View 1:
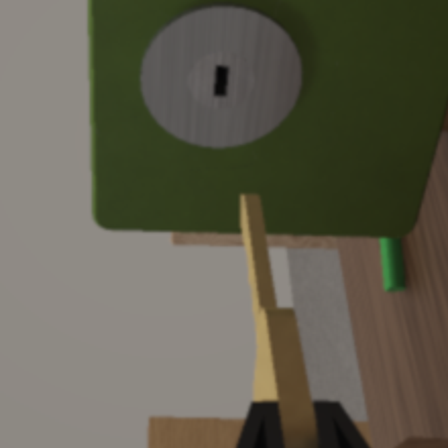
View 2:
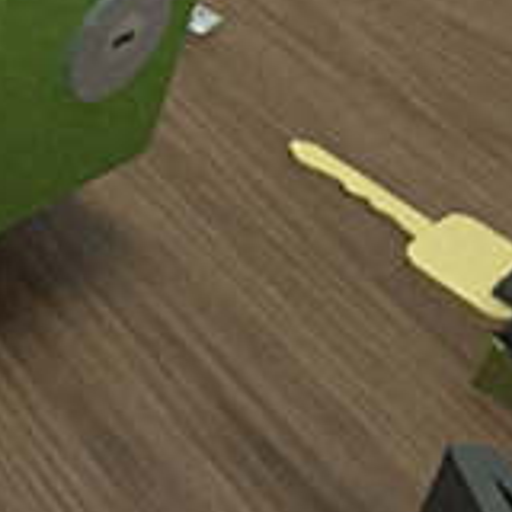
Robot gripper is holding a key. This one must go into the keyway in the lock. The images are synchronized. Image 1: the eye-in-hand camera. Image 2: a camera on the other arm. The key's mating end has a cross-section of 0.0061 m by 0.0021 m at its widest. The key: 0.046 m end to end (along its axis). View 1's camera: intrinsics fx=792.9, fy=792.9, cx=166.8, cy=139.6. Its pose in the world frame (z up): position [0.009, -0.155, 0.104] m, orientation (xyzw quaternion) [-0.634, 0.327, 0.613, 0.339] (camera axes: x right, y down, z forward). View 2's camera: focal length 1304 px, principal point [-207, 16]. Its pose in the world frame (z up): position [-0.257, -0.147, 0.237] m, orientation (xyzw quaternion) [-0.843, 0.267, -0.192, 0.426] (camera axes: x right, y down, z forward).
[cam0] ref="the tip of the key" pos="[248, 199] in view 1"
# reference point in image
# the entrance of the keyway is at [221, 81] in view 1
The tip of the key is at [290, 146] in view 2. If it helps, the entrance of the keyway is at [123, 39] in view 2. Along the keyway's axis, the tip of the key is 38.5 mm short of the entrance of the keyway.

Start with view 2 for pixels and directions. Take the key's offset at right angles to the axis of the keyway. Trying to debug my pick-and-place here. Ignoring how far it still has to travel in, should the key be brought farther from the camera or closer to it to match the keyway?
Closer
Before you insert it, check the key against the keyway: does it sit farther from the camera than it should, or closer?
Farther
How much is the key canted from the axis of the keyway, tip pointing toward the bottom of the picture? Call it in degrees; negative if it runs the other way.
0
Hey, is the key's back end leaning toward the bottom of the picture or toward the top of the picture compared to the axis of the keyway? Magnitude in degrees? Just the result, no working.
0°
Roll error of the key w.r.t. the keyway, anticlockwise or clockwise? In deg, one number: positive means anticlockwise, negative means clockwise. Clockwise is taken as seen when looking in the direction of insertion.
2
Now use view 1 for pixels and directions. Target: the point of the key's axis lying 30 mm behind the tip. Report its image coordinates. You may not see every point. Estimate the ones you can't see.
[273, 370]
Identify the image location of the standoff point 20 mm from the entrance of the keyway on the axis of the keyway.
[228, 142]
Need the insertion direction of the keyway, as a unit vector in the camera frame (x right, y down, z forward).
[0.00, -0.56, 0.83]
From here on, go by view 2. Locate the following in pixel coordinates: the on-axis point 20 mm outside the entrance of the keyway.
[203, 92]
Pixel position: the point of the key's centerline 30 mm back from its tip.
[438, 245]
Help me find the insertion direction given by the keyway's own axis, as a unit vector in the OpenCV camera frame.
[-0.61, -0.49, 0.62]
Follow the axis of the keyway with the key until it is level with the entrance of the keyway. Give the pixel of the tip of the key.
[130, 41]
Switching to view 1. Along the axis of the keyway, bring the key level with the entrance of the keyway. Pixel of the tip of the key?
[230, 68]
